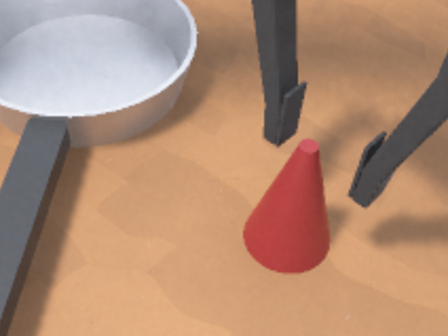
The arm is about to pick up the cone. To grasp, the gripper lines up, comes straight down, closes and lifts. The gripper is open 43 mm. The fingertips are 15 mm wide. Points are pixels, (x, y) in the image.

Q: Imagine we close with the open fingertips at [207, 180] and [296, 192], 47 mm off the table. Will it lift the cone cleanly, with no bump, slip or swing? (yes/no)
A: no
